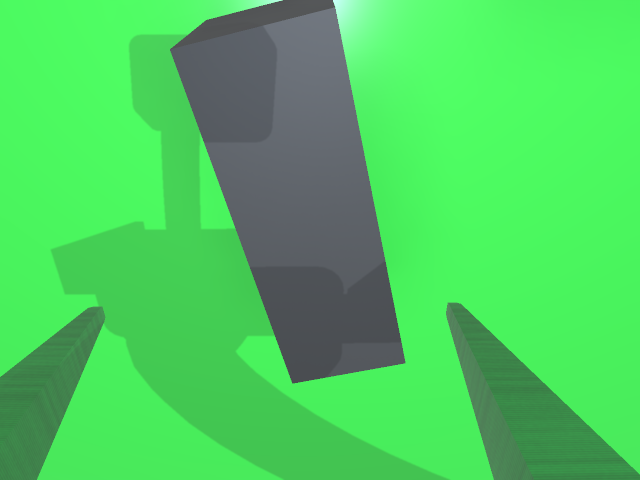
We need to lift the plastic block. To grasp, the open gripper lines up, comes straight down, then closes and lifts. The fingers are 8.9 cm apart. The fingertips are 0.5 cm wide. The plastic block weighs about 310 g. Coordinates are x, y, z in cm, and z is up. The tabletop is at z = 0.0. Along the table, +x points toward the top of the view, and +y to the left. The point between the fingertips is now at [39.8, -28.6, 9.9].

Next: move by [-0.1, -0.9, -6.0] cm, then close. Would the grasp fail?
No

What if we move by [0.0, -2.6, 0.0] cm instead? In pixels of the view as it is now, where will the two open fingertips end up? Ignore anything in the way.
[203, 311] and [543, 308]

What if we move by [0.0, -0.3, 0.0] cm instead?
[114, 311] and [457, 307]
